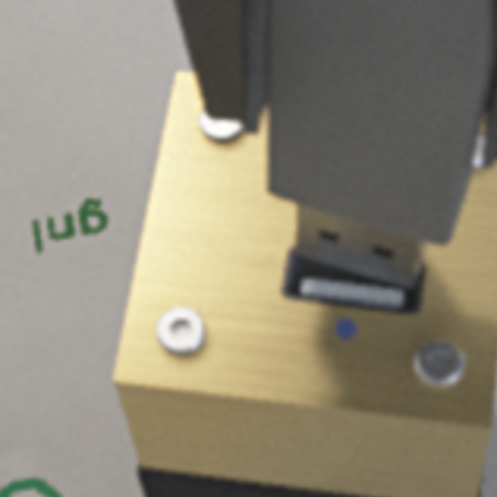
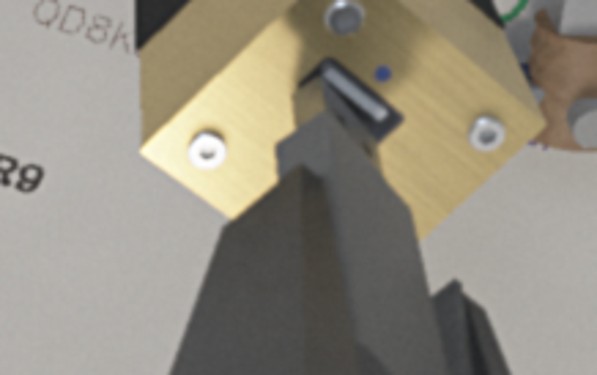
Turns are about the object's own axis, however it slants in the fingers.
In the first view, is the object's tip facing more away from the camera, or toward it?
away

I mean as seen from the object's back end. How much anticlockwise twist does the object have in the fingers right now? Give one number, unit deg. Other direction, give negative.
-9.7
